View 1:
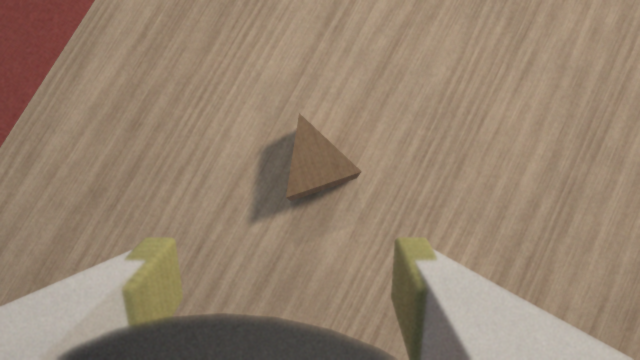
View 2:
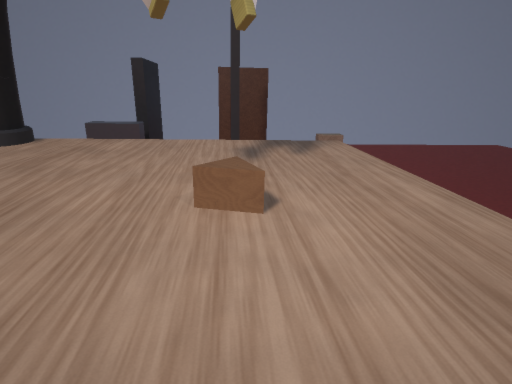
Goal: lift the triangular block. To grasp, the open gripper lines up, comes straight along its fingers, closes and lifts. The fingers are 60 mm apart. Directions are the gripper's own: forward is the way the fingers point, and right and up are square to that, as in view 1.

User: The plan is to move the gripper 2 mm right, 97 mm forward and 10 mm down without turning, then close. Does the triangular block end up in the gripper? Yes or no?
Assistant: No

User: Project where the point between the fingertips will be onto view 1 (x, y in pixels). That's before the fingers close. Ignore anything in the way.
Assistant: (306, 189)

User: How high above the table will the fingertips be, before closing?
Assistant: 37 mm

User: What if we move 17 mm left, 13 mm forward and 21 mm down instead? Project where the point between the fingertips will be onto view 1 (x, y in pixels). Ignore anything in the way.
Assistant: (240, 304)

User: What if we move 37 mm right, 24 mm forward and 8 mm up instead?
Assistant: (401, 209)

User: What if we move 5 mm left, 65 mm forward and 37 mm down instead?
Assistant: (290, 263)

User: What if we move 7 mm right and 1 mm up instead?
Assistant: (310, 266)
